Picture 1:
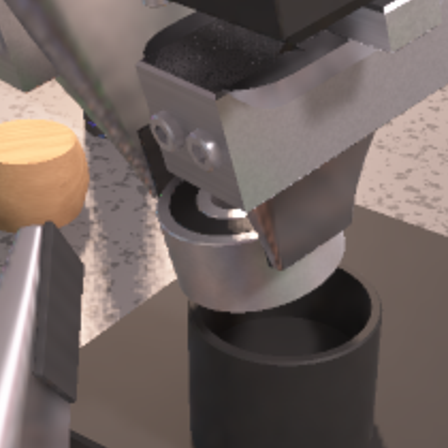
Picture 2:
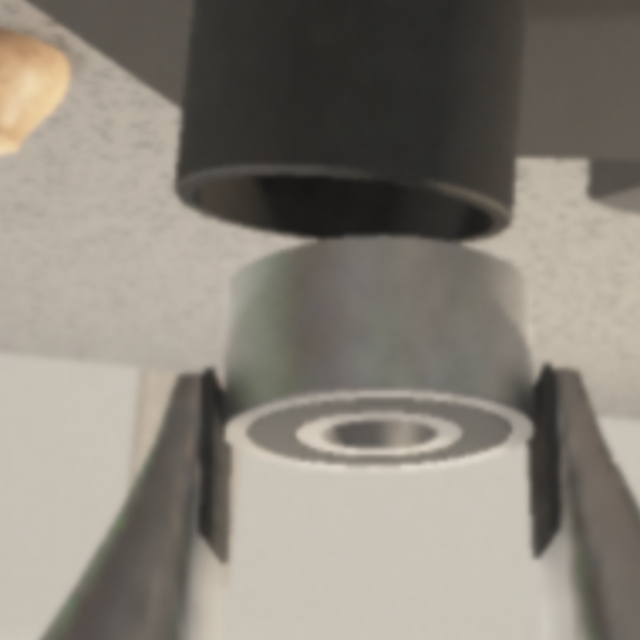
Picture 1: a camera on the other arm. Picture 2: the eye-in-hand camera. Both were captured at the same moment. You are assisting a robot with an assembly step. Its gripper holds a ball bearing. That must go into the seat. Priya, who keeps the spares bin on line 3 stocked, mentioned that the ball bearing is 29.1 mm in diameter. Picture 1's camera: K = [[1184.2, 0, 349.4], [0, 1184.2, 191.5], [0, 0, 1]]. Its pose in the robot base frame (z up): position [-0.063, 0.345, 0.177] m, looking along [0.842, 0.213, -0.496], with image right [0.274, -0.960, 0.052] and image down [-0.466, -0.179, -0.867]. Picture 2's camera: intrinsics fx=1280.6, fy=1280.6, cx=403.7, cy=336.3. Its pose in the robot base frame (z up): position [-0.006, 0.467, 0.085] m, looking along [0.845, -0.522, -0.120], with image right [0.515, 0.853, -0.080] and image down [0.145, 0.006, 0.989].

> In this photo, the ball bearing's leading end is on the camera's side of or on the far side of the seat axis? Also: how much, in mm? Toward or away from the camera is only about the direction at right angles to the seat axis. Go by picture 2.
camera's side, 2 mm
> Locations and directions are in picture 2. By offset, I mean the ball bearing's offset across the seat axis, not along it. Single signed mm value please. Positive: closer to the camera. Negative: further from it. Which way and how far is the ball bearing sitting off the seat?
2
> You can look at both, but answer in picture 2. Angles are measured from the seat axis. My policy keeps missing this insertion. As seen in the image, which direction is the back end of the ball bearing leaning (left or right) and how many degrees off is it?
Right, 5 degrees
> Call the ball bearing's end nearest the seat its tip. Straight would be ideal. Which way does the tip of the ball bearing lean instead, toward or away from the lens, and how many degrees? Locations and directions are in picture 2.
Away from the lens, 13°
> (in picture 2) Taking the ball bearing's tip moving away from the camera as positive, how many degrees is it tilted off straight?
13°
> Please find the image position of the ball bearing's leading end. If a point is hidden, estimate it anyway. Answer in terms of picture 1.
[260, 255]
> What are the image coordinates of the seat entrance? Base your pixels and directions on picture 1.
[285, 303]
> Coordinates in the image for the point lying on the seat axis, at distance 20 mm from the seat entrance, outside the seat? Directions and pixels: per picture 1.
[288, 202]
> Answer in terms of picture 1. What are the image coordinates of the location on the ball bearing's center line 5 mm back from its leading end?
[254, 232]
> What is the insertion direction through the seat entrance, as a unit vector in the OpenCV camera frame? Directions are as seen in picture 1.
[-0.05, 0.87, 0.50]
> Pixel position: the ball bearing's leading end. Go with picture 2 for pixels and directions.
[378, 297]
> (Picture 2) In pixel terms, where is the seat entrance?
[343, 213]
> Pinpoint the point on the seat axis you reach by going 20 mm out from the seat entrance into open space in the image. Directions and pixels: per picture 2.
[326, 414]
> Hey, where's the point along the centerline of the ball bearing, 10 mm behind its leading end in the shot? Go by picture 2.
[379, 396]
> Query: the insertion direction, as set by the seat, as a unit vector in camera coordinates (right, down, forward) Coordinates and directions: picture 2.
[0.08, -0.99, 0.12]
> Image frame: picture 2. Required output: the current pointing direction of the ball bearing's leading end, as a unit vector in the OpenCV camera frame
[-0.02, -0.94, 0.33]
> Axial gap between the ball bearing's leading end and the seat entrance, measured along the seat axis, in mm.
8 mm
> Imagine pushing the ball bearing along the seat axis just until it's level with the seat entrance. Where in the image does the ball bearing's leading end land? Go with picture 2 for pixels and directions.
[385, 211]
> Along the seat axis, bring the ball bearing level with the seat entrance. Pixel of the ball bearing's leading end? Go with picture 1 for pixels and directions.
[259, 296]
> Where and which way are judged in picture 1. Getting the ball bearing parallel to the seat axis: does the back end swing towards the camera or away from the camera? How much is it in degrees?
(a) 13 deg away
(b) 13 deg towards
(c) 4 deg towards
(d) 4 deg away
d
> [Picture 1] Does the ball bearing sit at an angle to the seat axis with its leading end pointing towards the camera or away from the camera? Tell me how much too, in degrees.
away, 4 deg
